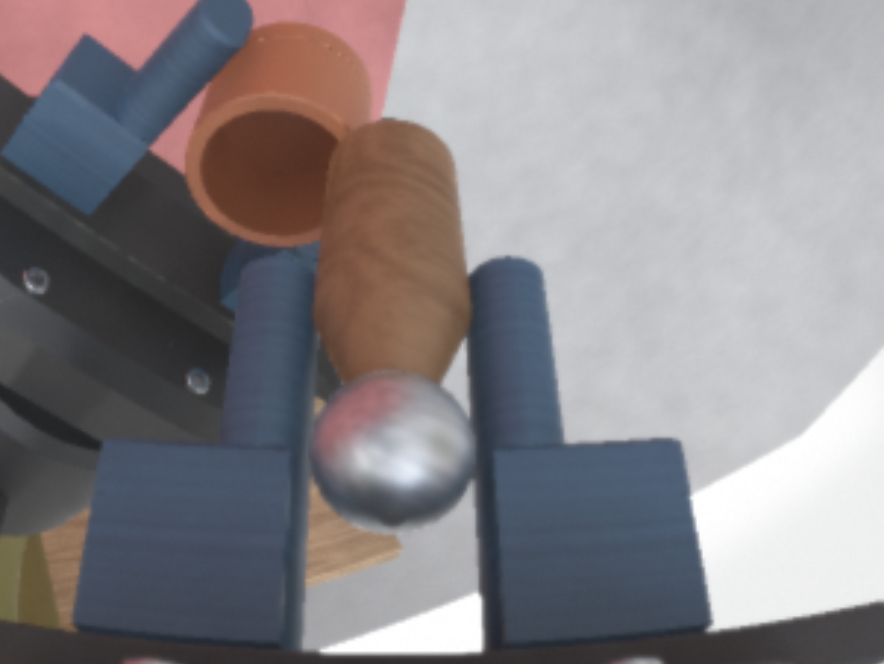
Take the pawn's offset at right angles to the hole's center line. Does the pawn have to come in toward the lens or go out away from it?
out

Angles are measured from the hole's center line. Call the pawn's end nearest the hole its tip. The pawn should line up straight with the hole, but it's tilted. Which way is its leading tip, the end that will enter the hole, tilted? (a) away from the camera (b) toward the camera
a

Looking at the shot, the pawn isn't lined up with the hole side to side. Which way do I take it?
Left
